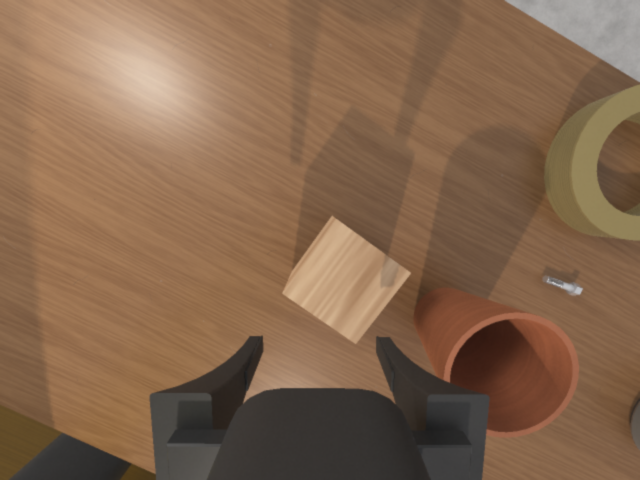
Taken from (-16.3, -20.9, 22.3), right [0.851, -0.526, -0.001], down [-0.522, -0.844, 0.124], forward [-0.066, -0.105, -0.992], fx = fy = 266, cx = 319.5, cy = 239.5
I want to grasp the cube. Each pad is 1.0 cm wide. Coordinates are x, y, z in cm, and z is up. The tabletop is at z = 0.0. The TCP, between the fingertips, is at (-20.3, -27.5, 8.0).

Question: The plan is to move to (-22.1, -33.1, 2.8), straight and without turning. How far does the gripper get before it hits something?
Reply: All the way

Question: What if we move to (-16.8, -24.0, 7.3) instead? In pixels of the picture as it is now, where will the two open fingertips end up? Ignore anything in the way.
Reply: (284, 256) and (396, 257)

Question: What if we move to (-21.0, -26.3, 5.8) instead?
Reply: (251, 316) and (350, 317)
